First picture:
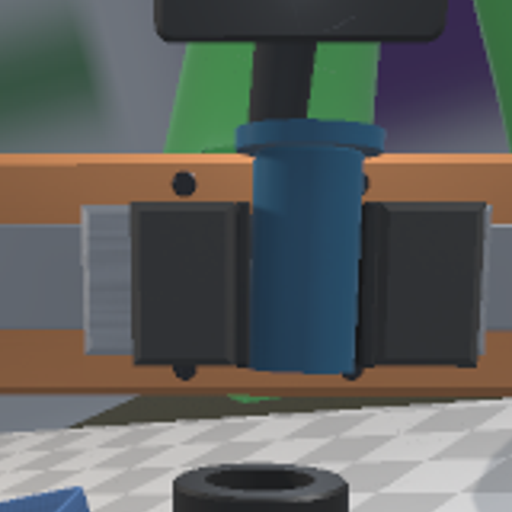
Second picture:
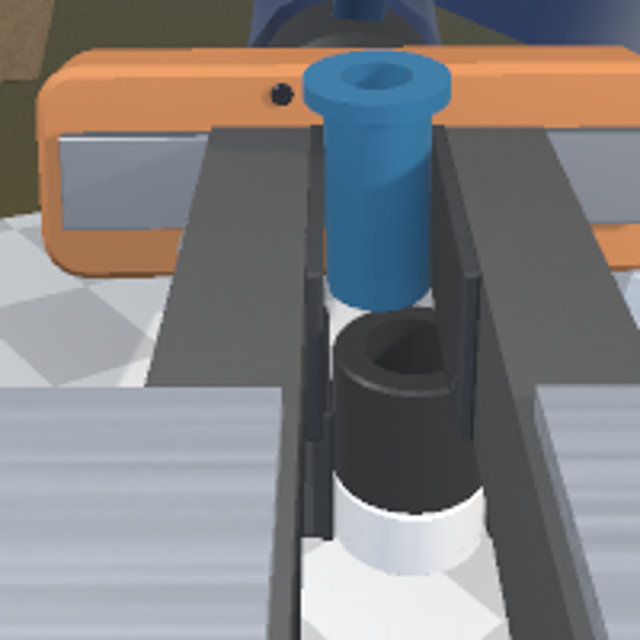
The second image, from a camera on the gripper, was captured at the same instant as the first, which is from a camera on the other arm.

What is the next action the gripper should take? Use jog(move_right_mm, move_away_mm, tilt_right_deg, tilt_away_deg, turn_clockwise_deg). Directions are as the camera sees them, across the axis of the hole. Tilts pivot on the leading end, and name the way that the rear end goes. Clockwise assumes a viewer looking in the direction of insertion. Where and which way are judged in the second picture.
jog(3.8, 4.7, 1, 3, 0)
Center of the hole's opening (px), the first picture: [260, 479]
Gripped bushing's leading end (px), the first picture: [300, 369]
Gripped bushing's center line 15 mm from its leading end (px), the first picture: [306, 217]
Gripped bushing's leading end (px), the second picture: [378, 282]
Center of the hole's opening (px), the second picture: [412, 345]
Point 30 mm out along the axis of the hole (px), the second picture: [418, 91]
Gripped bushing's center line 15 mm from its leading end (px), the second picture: [377, 152]
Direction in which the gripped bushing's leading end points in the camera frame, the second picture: [0.02, 0.94, 0.34]
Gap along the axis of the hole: 10.4 mm
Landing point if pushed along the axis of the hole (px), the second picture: [377, 368]
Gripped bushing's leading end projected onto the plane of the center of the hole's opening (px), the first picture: [298, 470]
